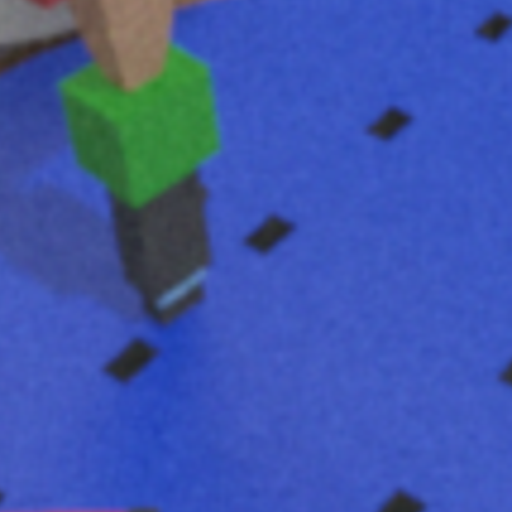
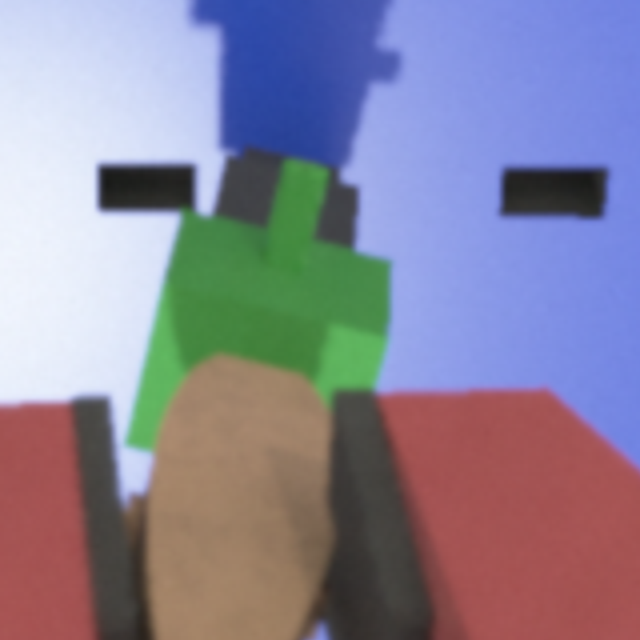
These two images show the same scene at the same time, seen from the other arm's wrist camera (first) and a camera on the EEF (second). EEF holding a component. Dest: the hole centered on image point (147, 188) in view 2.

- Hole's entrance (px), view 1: x=131, y=360
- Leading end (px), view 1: x=175, y=306
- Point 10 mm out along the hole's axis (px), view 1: x=131, y=298
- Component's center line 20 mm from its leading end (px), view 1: x=152, y=179
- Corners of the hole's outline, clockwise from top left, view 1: x=98, y=370, x=136, y=335, x=163, y=351, x=125, y=386
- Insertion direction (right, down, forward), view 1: [0.01, 0.73, 0.68]
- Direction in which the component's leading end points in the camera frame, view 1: [0.15, 0.72, 0.68]
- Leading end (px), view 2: x=287, y=180
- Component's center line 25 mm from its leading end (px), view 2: x=264, y=324
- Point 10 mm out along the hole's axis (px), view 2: x=144, y=255
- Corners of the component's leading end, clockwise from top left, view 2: x=244, y=143, x=343, y=166, x=330, y=216, x=232, y=193
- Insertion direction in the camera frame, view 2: [0.16, -0.40, 0.90]
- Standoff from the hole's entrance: 0.6 mm
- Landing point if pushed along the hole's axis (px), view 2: x=287, y=176
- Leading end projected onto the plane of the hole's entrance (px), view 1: x=174, y=310
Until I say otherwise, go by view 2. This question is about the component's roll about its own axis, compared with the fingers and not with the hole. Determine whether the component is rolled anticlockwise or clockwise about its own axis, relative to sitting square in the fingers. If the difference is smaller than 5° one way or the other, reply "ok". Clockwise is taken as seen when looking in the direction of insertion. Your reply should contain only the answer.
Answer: Clockwise
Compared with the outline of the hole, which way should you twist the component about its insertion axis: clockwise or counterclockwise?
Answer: Twist it counterclockwise.
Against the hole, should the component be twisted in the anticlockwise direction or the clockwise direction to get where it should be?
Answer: anticlockwise
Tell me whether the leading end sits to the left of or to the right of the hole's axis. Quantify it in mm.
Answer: Right, 9.5 mm
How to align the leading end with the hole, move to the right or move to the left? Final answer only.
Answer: Left
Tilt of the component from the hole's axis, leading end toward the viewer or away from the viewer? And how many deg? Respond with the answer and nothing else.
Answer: Away, 6°
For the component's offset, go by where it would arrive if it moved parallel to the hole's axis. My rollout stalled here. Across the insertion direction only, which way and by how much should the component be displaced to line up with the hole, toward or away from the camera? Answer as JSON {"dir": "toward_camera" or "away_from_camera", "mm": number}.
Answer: {"dir": "away_from_camera", "mm": 0.7}
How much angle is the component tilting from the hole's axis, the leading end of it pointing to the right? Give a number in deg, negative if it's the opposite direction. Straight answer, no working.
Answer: +5
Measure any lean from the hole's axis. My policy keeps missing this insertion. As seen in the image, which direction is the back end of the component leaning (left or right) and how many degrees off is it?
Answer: Left, 5 degrees
